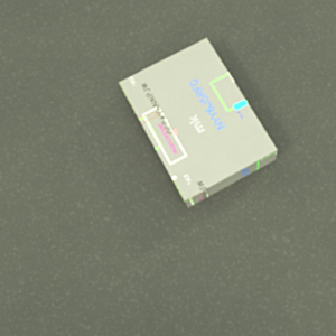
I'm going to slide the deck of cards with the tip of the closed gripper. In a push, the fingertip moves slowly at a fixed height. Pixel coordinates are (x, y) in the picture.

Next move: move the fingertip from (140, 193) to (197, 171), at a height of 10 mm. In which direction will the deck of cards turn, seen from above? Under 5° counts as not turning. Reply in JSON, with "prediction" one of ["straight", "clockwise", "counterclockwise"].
{"prediction": "counterclockwise"}
